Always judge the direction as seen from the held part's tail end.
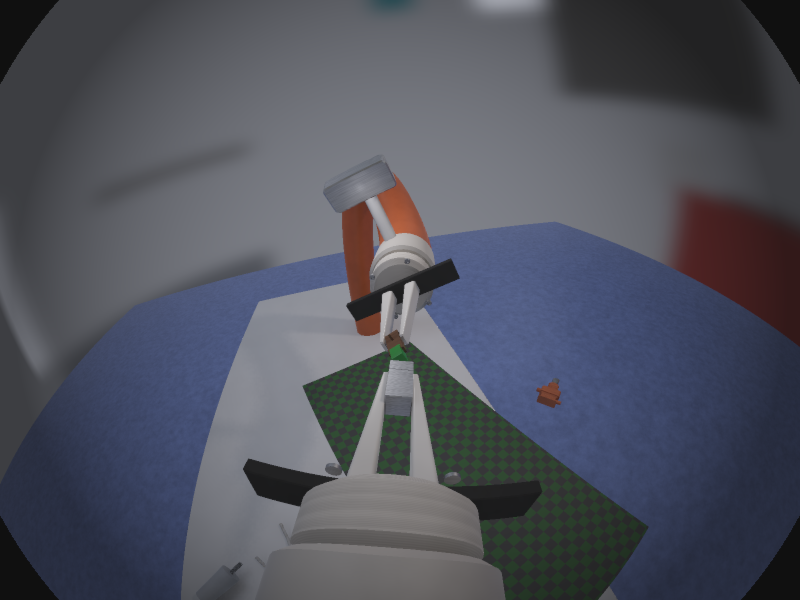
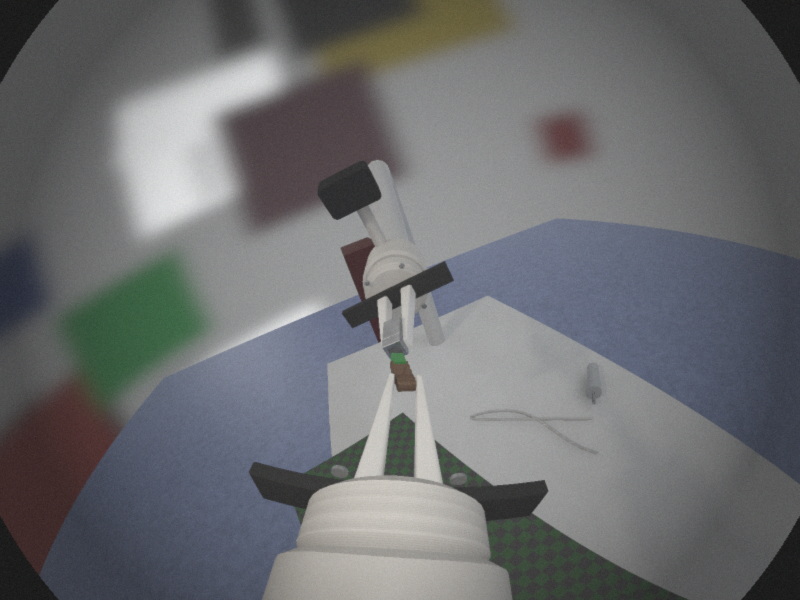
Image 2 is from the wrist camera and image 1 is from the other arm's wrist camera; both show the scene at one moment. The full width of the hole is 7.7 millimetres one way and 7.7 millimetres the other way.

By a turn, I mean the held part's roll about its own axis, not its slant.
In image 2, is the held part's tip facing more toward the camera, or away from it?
away
